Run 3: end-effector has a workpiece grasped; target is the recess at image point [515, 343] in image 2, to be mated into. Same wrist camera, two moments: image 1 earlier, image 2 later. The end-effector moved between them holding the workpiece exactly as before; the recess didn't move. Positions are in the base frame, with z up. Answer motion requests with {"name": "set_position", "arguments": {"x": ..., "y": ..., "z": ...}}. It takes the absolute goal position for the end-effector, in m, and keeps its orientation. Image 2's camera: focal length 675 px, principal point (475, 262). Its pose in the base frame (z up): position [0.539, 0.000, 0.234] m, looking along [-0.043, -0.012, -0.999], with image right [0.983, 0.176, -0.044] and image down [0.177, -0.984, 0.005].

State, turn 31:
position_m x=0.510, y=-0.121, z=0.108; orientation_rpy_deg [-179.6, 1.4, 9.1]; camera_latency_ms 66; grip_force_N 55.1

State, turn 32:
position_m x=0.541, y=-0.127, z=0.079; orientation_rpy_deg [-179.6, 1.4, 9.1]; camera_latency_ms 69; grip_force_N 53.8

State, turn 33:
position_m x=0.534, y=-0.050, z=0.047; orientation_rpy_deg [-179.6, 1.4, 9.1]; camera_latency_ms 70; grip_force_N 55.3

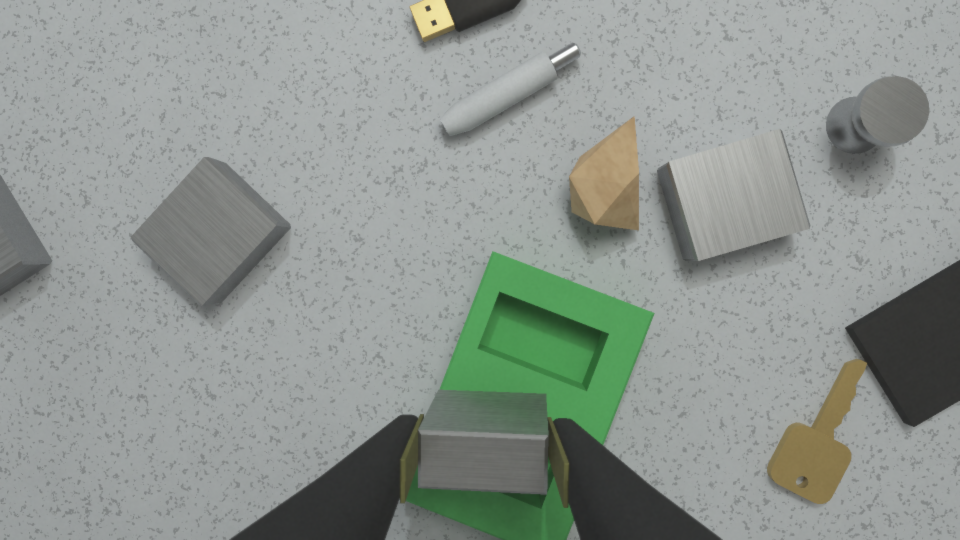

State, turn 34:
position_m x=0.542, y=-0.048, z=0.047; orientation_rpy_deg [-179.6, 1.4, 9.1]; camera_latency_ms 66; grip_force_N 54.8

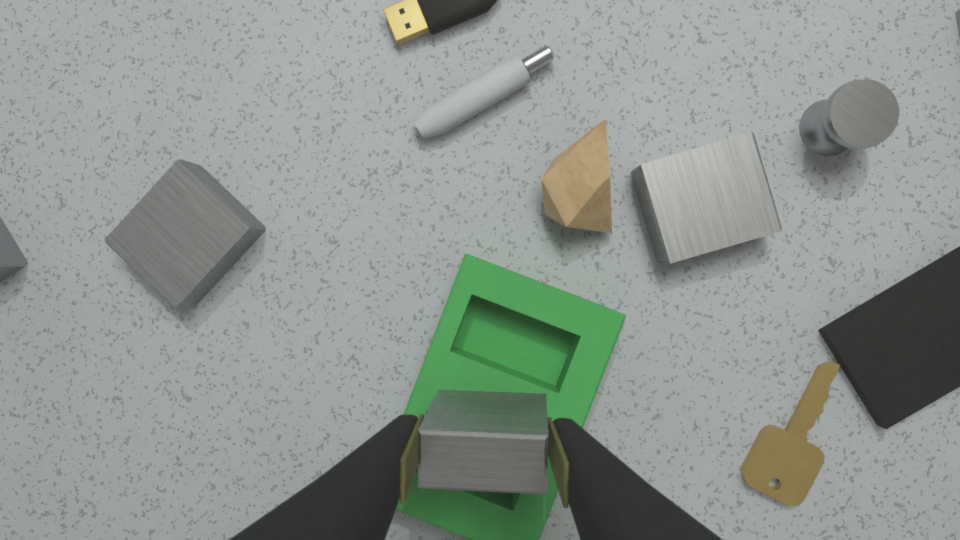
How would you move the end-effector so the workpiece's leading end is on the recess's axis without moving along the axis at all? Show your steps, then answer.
Now at x=0.542, y=-0.048, z=0.047
Move by x=0.003, y=0.022, z=0.000
x: 0.542 + 0.003 = 0.545
y: -0.048 + 0.022 = -0.026
z: 0.047 + 0.000 = 0.047
=> {"name": "set_position", "arguments": {"x": 0.545, "y": -0.026, "z": 0.047}}
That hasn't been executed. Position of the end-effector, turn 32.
x=0.541, y=-0.127, z=0.079
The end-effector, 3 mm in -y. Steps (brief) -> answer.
Now at x=0.542, y=-0.048, z=0.047
Move by x=0.000, y=-0.003, z=0.000
x: 0.542 + 0.000 = 0.542
y: -0.048 - 0.003 = -0.051
z: 0.047 + 0.000 = 0.047
=> {"name": "set_position", "arguments": {"x": 0.542, "y": -0.051, "z": 0.047}}
